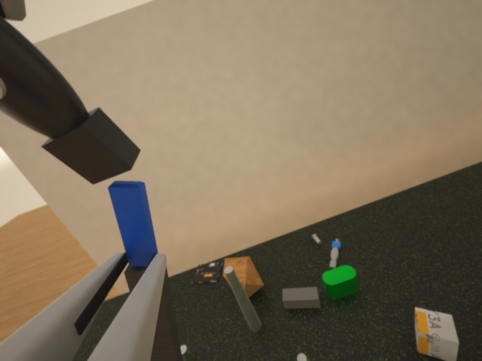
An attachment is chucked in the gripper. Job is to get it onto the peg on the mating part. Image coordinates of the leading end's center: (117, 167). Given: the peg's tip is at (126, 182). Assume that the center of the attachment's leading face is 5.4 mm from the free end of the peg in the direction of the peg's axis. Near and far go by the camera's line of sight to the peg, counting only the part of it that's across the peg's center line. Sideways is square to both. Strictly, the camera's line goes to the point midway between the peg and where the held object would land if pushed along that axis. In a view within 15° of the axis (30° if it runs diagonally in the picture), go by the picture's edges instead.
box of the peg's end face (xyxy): [111, 180, 139, 184]
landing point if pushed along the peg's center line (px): (121, 182)
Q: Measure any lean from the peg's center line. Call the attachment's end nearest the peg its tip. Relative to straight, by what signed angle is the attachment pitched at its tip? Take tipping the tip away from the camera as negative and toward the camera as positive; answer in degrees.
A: -3°
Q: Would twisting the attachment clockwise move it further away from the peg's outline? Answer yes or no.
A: Yes
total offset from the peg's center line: 2 mm
